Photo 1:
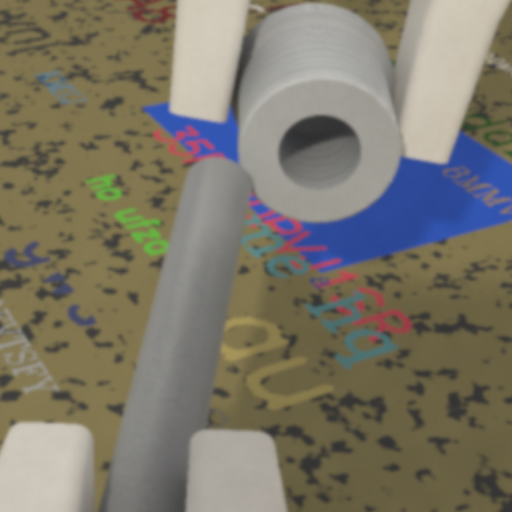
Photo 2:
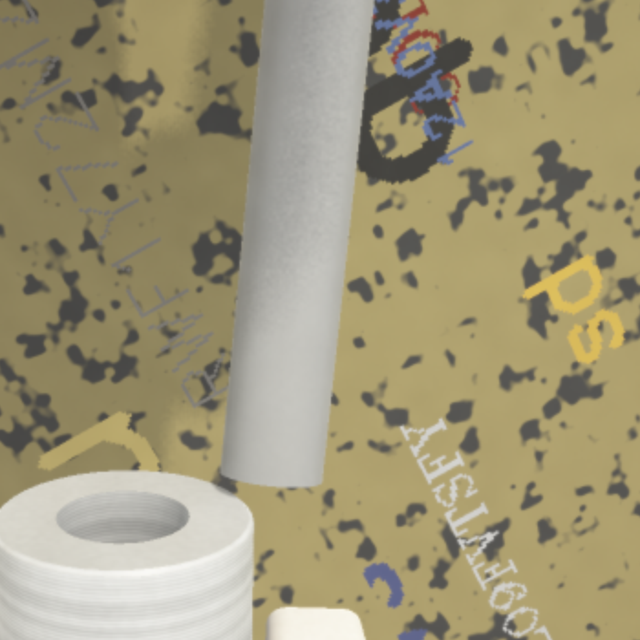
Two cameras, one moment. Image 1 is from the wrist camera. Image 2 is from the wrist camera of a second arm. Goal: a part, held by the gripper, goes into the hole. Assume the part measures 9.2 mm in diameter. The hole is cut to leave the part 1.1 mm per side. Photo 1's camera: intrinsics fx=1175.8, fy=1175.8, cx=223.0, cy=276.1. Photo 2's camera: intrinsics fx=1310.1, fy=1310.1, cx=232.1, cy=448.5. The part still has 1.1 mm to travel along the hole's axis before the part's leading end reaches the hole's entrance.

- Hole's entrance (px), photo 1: (319, 153)
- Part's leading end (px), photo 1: (218, 184)
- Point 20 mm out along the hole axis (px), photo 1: (328, 225)
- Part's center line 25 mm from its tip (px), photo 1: (190, 307)
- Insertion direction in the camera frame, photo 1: [0.02, -0.53, 0.85]
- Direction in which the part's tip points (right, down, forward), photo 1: [0.13, -0.65, 0.75]
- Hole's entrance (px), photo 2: (123, 516)
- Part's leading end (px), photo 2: (271, 476)
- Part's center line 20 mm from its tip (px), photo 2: (294, 250)
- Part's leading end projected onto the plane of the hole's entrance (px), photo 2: (270, 487)
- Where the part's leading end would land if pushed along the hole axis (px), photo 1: (218, 180)
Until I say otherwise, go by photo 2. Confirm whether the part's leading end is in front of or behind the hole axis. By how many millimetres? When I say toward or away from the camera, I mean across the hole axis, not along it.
6.5 mm behind
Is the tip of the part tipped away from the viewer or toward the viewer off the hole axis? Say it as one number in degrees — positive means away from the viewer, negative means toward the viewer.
-10
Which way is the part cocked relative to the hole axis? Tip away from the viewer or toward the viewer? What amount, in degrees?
10° toward
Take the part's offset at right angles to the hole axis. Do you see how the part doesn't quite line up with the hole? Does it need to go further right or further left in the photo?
It needs to go further left.
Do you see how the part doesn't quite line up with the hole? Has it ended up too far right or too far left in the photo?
It's ended up too far right.
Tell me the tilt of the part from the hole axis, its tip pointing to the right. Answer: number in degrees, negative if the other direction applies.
-5
